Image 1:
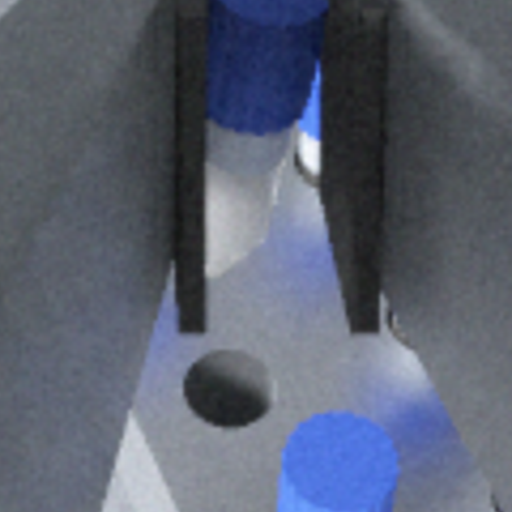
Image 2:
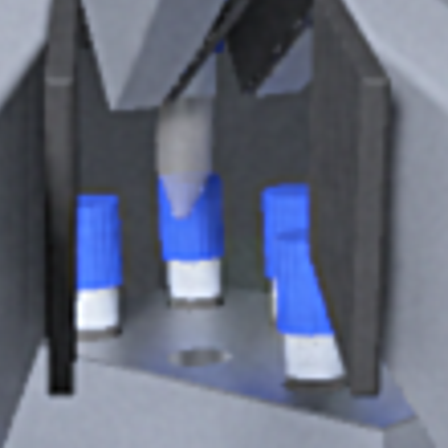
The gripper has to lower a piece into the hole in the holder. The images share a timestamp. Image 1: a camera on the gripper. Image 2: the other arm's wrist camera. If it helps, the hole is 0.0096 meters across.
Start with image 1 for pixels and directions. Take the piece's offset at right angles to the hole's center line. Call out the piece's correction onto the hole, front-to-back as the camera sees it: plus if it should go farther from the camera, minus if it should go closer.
+1 mm
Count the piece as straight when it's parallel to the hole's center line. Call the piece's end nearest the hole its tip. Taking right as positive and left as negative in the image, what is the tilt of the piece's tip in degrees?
-6°
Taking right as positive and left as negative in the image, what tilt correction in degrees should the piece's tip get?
6°
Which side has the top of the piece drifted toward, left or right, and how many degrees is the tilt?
Right, 6°
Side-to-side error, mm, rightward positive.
-2 mm
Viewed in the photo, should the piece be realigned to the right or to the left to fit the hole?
Right
